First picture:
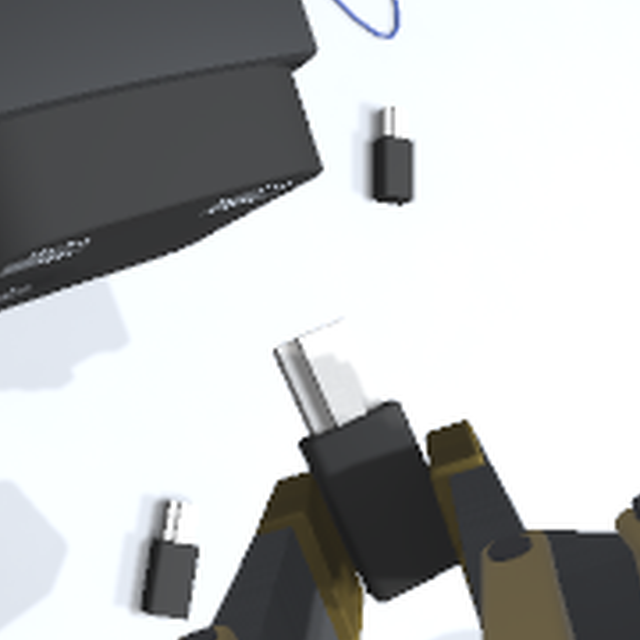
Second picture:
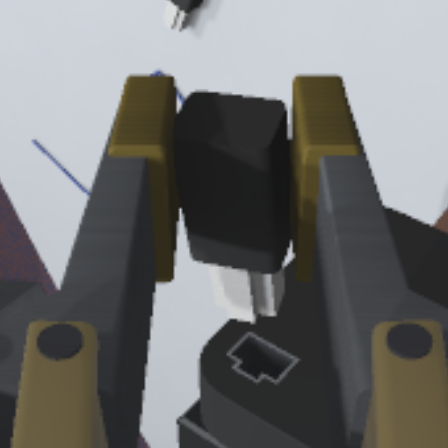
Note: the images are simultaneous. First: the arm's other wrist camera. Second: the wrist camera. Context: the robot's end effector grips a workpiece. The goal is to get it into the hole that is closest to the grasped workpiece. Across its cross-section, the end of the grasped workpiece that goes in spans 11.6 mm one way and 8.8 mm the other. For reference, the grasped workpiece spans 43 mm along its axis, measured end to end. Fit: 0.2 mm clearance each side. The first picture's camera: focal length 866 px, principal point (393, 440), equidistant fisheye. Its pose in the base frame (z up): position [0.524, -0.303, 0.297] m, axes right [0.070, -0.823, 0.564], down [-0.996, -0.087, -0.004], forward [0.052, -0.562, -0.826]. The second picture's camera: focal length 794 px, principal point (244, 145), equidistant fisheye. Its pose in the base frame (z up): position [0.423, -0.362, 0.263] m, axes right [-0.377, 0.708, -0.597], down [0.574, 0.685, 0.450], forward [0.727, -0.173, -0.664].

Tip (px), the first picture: (307, 334)
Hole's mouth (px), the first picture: (246, 198)
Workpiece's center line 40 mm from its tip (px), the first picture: (409, 560)
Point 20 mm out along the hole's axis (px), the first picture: (284, 312)
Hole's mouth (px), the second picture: (262, 357)
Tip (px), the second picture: (250, 298)
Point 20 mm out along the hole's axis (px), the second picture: (266, 292)
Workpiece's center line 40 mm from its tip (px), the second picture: (228, 133)
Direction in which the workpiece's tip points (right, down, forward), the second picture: [0.09, 0.77, 0.64]
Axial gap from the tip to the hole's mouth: 24.2 mm
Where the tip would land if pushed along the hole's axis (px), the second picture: (247, 377)
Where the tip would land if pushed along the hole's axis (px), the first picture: (259, 189)

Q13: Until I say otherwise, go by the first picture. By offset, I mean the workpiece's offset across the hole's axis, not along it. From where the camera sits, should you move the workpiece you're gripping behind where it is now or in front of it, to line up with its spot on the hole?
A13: Behind

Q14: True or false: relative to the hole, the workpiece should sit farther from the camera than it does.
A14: True

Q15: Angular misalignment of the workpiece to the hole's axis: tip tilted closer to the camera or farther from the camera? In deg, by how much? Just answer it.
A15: Farther, 5 deg

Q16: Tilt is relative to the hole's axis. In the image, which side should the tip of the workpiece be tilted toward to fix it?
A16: Right

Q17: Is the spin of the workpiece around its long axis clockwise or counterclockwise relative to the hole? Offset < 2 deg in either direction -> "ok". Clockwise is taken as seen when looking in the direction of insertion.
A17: Counterclockwise

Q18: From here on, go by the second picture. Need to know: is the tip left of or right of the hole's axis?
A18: Left

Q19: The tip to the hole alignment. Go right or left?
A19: Right
